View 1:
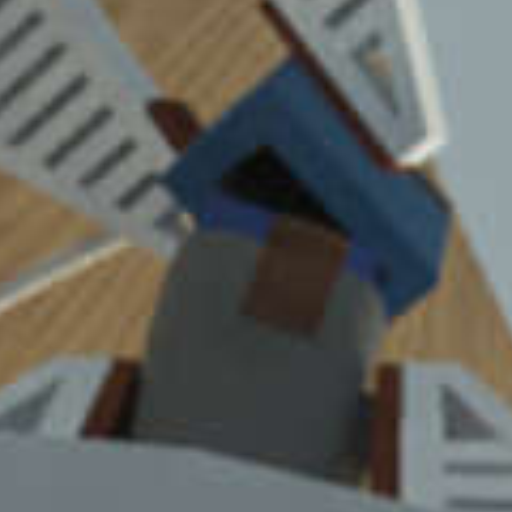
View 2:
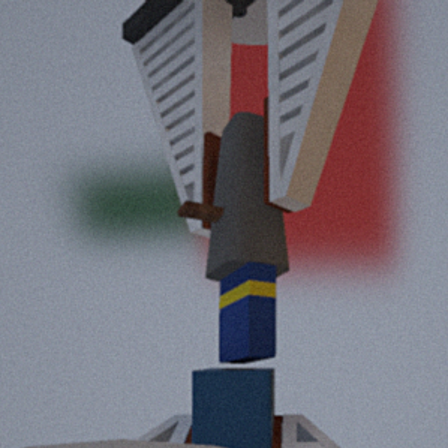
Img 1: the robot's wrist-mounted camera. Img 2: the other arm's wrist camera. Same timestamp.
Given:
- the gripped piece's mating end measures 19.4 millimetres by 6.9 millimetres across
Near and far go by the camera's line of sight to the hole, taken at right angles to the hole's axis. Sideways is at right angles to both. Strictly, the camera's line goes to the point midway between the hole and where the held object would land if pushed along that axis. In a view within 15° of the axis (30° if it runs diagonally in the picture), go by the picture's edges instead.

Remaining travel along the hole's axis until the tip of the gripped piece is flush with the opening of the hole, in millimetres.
2 mm

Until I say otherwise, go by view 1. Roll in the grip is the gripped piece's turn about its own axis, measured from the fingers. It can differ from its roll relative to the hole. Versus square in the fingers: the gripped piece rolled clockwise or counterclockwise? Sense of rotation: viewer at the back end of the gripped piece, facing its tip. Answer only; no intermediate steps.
clockwise

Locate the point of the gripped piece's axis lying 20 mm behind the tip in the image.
[267, 321]

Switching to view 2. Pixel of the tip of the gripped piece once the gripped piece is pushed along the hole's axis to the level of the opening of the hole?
[245, 369]

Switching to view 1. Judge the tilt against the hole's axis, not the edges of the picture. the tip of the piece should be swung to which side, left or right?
right

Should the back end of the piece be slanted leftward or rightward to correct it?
It should be slanted leftward.

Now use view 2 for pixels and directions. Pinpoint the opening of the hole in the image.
[238, 369]

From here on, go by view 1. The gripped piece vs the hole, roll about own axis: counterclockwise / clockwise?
counterclockwise

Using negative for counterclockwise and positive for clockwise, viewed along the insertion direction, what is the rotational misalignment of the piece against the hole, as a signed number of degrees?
-28°

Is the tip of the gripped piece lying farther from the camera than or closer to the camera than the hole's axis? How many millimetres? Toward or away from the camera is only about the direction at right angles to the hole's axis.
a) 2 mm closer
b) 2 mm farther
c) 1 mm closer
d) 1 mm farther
b

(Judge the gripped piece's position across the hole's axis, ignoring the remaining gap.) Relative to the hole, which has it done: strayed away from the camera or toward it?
away

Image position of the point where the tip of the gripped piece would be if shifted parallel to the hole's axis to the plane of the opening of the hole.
[288, 241]

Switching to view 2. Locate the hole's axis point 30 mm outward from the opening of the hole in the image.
[238, 245]

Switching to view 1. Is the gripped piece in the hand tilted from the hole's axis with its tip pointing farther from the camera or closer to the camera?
closer

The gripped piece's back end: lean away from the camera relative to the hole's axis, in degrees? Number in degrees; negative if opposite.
2

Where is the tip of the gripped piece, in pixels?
[285, 246]

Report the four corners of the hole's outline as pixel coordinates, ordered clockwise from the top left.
[217, 184], [264, 144], [382, 275], [334, 313]

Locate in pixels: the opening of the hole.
[300, 230]

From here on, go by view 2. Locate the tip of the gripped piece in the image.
[245, 360]

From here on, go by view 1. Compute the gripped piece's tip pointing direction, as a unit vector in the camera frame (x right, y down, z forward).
[-0.01, -0.34, 0.94]

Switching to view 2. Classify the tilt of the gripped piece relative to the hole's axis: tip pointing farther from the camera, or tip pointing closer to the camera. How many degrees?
6 degrees closer

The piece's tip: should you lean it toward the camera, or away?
away

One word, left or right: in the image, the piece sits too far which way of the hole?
right

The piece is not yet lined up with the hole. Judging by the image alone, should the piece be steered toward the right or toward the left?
Toward the left
